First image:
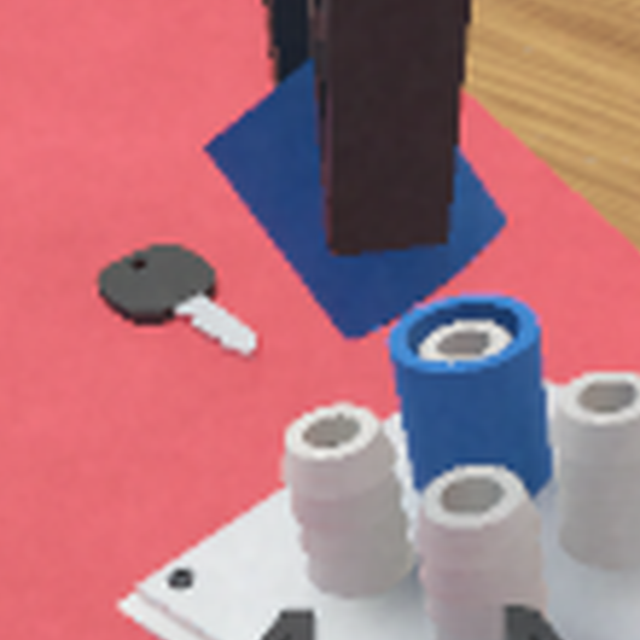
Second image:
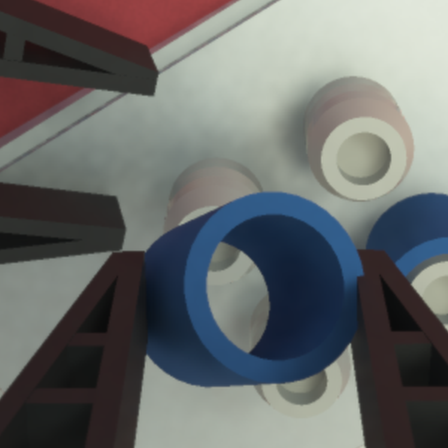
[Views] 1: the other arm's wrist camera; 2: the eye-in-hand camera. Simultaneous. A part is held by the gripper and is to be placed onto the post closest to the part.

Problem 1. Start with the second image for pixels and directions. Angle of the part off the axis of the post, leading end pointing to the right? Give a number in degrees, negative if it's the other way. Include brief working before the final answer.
Leading end at x=209, y=303
20 mm back along its center line: x=258, y=291
If it were straight, that would be at x=205, y=358
The difference has a component of 47.6 px to the right
At about 7.97 px/mm, that's 47.6 / 7.97 = 6.0 mm
Its back end leans asin(6.0 / 20) = 17° that way, so its leading end points to the left
=> -17
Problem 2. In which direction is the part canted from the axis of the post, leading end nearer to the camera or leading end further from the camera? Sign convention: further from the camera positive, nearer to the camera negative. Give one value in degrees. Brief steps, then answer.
Leading end at x=209, y=303
20 mm back along its center line: x=258, y=291
If it were straight, that would be at x=205, y=358
The difference has a component of 62.6 px nearer to the camera
At about 7.44 px/mm, that's 62.6 / 7.44 = 8.4 mm
Its back end leans asin(8.4 / 20) = 25° that way, so its leading end points further from the camera
=> 25
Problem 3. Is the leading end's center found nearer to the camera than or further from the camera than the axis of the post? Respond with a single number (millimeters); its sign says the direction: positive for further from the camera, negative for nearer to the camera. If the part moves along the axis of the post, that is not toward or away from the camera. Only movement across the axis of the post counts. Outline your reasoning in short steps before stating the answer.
The second image: leading end at x=209, y=303, post at x=214, y=246
The first image: leading end at x=425, y=279, post at x=472, y=495
Let g be the gap along the axis, d the offset away from the second image's camera, and s the offset to the right in the second image
s ≈ 0.0 mm
In the second image it looks 8.0 mm out along the axis: 0.31 g + 0.95 d = 8.0
In the first image it looks 25.6 mm out along the axis: 0.81 g + 0.06 d + 0.58 s = 25.6
Solving: g = 31.7 mm, d = -1.9 mm
=> -1.9
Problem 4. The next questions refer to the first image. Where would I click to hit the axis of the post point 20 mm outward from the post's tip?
x=452, y=363
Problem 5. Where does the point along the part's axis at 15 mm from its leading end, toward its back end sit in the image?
x=348, y=170
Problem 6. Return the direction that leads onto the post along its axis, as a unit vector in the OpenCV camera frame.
[0.16, 0.74, 0.65]
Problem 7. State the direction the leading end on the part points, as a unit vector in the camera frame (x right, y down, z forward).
[0.59, 0.74, 0.33]
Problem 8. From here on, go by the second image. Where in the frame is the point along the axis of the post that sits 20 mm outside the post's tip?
x=211, y=287
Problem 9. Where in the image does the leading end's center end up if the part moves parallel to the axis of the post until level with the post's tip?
x=214, y=235
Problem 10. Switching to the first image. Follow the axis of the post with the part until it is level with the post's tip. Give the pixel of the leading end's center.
x=458, y=498
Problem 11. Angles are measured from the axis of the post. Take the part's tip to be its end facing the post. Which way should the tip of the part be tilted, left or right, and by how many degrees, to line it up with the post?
Left, 27 degrees
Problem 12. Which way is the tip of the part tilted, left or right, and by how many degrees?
Right, 27 degrees
